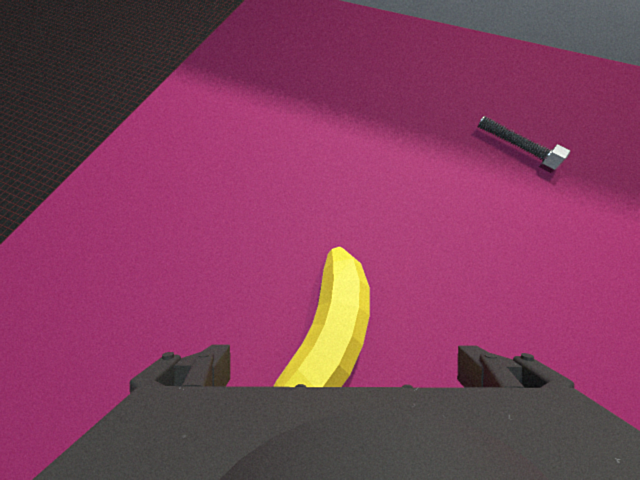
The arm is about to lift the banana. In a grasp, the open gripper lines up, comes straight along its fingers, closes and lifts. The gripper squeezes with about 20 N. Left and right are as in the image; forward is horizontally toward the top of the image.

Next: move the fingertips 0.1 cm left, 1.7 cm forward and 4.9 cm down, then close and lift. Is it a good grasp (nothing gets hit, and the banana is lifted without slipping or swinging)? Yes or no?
Yes

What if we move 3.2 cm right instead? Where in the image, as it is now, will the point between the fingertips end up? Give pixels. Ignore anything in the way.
(410, 362)

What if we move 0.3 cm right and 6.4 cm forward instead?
(344, 243)

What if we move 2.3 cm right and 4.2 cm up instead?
(414, 350)

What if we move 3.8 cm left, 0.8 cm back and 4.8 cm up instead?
(237, 374)

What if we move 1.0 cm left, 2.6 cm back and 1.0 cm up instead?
(323, 428)

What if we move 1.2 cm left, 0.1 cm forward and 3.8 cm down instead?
(318, 367)

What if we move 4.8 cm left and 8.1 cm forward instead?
(258, 216)

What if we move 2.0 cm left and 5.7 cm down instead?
(306, 371)
